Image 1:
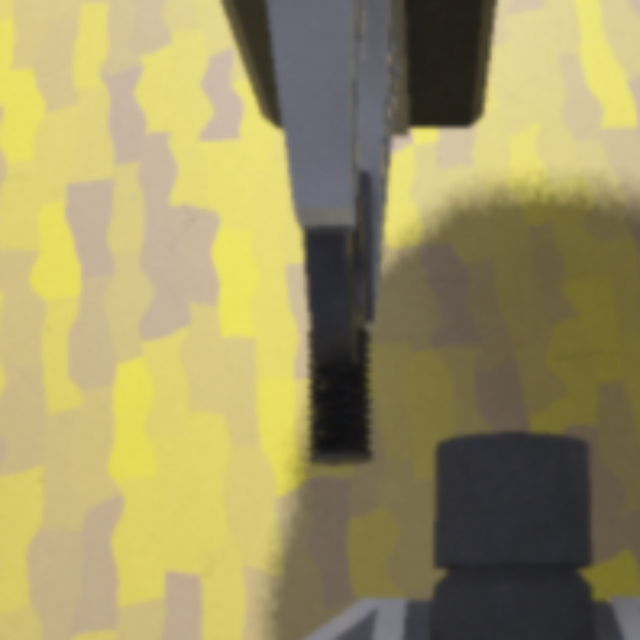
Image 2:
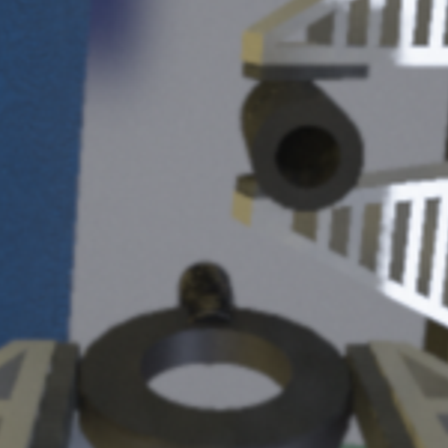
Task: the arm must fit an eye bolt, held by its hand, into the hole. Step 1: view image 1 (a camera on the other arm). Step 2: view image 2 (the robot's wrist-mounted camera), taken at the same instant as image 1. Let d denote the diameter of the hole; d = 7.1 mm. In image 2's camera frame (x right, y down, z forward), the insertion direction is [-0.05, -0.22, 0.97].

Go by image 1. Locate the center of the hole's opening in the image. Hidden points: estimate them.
(512, 447)
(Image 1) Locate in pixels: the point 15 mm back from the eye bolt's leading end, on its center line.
(338, 303)
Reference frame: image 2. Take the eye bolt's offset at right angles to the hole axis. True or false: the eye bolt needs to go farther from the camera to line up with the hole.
False
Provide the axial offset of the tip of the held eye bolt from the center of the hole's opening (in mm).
0.5
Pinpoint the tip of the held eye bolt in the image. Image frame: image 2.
(204, 284)
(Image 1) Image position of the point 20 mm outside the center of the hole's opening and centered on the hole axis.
(512, 220)
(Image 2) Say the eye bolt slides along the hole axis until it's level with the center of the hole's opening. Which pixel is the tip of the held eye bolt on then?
(204, 283)
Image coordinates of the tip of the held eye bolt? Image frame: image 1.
(340, 461)
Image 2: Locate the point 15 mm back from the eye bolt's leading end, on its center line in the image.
(211, 354)
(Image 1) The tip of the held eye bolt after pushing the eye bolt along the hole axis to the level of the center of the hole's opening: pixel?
(340, 466)
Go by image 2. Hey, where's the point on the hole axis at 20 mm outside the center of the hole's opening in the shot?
(339, 210)
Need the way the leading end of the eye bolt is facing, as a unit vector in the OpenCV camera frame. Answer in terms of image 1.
[0.06, 0.97, -0.23]
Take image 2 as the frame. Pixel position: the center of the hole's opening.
(308, 157)
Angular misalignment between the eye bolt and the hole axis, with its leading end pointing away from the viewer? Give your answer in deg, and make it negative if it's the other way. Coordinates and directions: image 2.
-4
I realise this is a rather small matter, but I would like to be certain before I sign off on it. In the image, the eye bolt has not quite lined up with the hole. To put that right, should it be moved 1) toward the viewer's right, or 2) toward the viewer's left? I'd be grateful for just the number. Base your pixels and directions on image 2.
1
